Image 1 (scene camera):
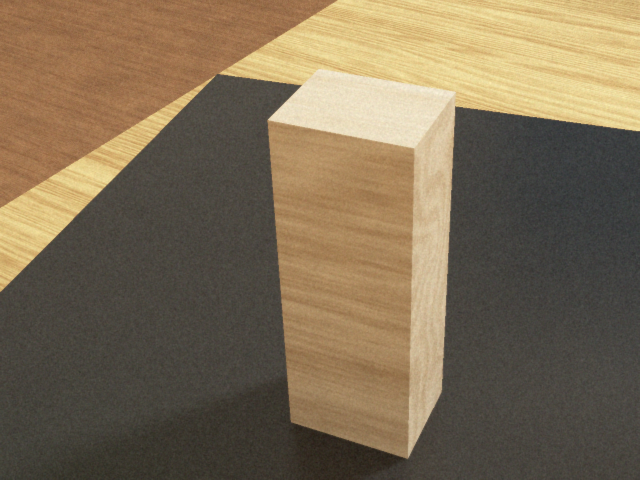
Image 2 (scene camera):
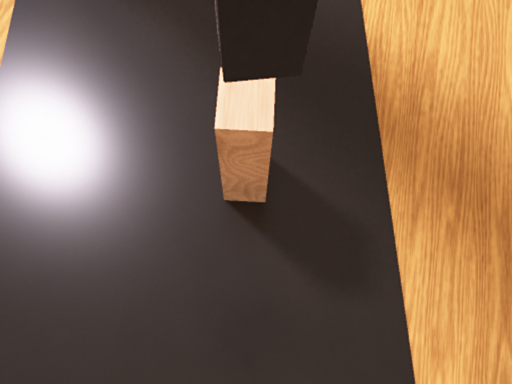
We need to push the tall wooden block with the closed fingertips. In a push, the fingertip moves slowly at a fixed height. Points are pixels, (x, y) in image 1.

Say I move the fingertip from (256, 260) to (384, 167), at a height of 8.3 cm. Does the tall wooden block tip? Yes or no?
Yes
